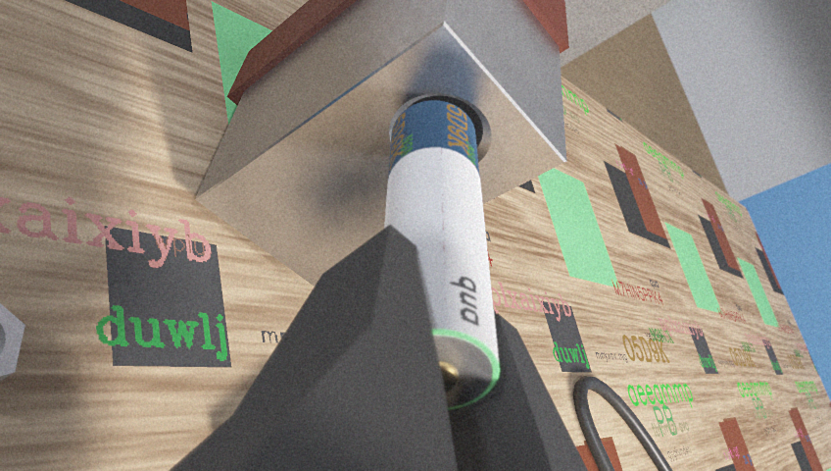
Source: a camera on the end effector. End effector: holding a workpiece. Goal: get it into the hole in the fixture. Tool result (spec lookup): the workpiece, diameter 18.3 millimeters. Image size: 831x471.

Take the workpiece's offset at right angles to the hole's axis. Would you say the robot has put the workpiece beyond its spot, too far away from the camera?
No

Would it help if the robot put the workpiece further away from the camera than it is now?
Yes

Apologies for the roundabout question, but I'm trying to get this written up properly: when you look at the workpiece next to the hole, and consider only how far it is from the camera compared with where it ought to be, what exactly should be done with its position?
Move it farther from the camera

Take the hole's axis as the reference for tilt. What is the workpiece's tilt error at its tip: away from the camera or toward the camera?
The tip is off by 8° away from the camera.

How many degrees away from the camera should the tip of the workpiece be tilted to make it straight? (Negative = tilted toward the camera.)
-8°

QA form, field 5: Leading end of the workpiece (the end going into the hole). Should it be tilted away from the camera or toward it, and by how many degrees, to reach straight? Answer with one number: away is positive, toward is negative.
-8°

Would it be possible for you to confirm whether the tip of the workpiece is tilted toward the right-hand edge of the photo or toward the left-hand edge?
It is tilted toward the left-hand edge.

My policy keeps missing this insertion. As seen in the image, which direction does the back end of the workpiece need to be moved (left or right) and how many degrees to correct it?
Left, 4 degrees

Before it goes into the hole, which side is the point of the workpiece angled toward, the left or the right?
It's angled toward the left.

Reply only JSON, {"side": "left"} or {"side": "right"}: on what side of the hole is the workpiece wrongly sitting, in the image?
{"side": "left"}

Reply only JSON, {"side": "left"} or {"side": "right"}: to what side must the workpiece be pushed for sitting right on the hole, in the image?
{"side": "right"}

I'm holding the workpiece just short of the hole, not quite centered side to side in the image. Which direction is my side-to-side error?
Leftward.
